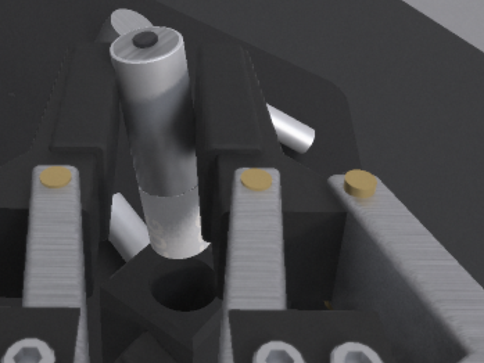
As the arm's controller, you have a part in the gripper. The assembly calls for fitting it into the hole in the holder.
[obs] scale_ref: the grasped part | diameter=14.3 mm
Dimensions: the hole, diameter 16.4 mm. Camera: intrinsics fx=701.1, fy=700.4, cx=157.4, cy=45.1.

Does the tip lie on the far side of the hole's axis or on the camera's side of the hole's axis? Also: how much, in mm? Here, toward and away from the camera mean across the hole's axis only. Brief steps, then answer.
Tip at x=181, y=236, hole at x=183, y=283
Gap along the axis ≈ 12.7 mm
Pushed straight in, it lands at x=180, y=277
Its miss has a component of 5.7 px away from the camera
Scale that way ≈ 3.31 px/mm
Offset = 5.7 / 3.31 = 1.7 mm
=> Far side, 1.7 mm

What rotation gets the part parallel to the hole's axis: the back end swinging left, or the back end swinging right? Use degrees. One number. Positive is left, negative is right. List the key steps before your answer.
Tip at x=181, y=236
50 mm back along its center line: x=145, y=42
If it were straight, that would be at x=188, y=40
The difference has a component of 42.8 px left
At about 5.23 px/mm, that's 42.8 / 5.23 = 8.2 mm
Its back end leans asin(8.2 / 50) = 9° that way, so its tip points right
=> -9

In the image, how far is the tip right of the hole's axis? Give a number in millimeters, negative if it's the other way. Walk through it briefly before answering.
Tip at x=181, y=236, hole at x=183, y=283
Gap along the axis ≈ 12.7 mm
Pushed straight in, it lands at x=180, y=277
Its miss has a component of 4.0 px left
Scale that way ≈ 4.31 px/mm
Offset = 4.0 / 4.31 = 0.9 mm
=> -0.9
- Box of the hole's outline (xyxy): [148, 256, 219, 311]
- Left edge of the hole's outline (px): x=148, y=281
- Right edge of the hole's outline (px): x=219, y=284
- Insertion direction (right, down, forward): [-0.01, 0.88, 0.48]
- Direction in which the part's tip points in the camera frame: [0.15, 0.87, 0.47]
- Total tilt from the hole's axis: 9°
